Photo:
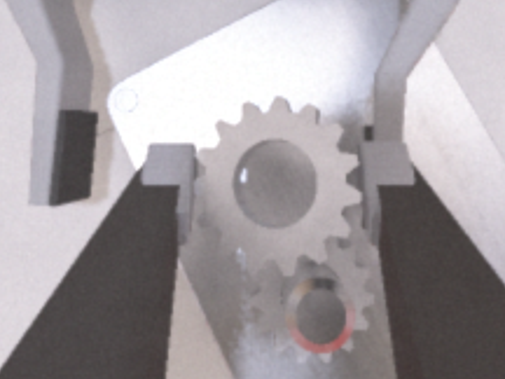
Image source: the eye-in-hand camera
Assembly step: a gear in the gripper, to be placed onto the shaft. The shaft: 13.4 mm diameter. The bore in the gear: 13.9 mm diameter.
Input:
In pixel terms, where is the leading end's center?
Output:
[281, 182]
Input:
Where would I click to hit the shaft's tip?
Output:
[321, 316]
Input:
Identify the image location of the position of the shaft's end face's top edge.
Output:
[320, 288]
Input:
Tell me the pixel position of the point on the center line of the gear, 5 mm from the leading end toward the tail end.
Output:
[277, 182]
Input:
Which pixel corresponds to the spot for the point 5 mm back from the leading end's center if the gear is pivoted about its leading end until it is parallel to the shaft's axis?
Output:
[281, 183]
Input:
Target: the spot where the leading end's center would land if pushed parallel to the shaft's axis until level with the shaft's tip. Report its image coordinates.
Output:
[278, 181]
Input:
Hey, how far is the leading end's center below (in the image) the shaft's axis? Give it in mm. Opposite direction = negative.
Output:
-24
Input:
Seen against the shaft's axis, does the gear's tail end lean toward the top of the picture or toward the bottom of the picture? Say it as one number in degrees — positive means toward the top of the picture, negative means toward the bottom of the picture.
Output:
1
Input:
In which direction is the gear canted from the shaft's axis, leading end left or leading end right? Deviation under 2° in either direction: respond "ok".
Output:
right
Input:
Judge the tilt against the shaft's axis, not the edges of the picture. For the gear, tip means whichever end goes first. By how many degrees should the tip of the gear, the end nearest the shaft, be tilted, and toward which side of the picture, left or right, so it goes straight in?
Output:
8° to the left
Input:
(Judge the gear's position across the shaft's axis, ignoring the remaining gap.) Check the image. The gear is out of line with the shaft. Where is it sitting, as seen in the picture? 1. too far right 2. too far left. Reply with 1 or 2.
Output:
2
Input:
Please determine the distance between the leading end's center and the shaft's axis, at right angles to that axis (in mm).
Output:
26 mm
